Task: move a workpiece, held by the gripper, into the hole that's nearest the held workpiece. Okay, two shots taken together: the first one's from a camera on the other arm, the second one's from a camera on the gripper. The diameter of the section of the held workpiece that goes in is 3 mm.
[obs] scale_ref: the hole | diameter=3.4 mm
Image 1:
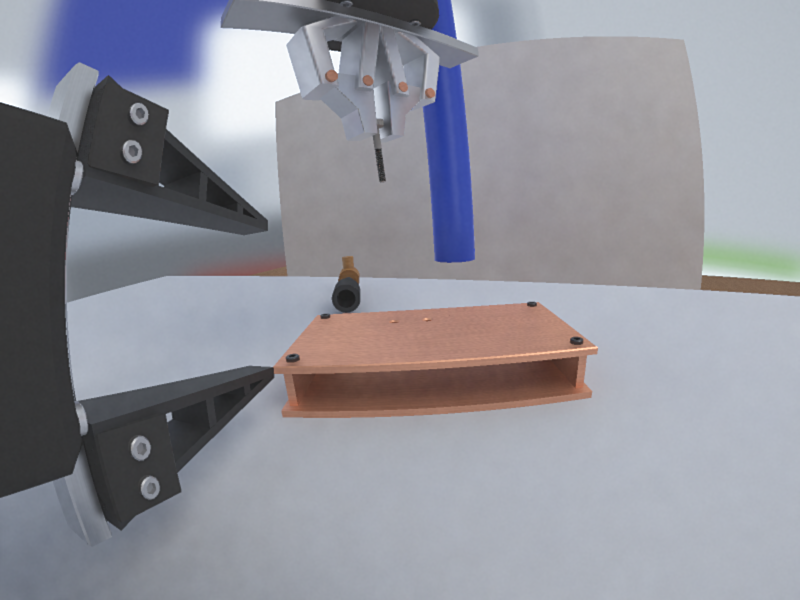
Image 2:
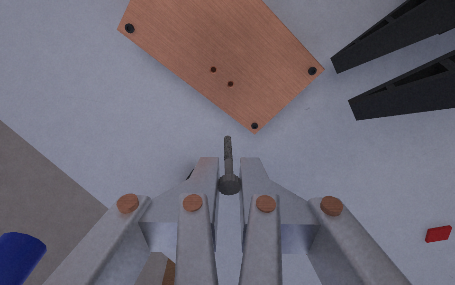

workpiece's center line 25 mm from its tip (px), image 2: [229, 186]
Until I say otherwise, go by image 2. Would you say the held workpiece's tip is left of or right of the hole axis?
left
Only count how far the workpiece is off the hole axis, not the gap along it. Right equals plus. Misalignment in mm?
-1 mm
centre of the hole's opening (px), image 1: [394, 321]
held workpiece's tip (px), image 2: [227, 138]
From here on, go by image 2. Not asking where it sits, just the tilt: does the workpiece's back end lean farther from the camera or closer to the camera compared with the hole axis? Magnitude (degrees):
farther, 3.4°
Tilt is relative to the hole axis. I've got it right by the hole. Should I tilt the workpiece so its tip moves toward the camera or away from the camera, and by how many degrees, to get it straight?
Tip away from the camera, 3.4°
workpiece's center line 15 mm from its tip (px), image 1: [377, 145]
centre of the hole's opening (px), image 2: [230, 84]
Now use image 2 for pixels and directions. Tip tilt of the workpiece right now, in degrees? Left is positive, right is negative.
+2.3°
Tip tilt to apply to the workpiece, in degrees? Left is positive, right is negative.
-2.3°
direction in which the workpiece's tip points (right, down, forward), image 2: [-0.03, -0.61, 0.79]
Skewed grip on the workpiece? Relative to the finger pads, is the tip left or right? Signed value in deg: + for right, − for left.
-2.3
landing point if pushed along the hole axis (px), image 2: [228, 89]
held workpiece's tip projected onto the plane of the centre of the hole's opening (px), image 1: [392, 319]
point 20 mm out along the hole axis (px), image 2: [230, 97]
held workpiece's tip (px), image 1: [382, 182]
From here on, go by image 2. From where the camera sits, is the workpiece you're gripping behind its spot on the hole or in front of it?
Behind
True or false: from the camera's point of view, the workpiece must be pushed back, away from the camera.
False
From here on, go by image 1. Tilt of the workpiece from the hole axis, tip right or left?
right
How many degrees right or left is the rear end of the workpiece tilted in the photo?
3.8° left.
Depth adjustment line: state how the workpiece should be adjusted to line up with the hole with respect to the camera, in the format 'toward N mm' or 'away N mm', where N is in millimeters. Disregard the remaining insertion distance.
toward 3 mm
